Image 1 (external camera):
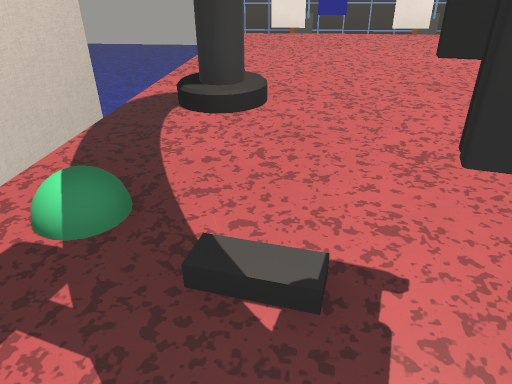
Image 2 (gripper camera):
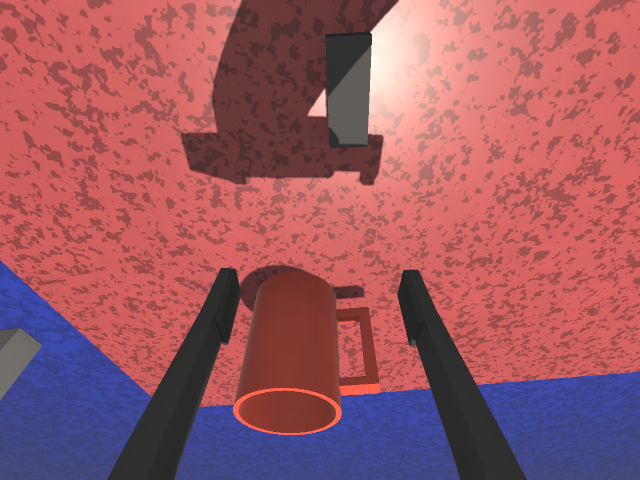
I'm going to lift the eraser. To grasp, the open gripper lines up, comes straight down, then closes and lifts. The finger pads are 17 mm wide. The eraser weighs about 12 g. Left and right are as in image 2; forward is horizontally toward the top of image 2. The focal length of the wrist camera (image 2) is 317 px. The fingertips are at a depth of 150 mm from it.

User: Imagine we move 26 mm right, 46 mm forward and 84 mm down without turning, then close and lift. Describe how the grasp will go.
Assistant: It's held firmly, and lifts cleanly.

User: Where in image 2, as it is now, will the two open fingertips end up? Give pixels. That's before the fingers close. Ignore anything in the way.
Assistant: [299, 122] and [428, 123]

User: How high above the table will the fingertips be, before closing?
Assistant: 5 mm

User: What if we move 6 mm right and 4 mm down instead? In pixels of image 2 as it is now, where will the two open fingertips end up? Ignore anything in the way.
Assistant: [254, 274] and [411, 275]

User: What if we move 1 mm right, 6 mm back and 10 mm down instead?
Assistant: [246, 274] and [396, 275]

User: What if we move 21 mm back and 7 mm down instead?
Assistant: [248, 297] and [391, 298]

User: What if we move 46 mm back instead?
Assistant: [252, 337] and [386, 339]
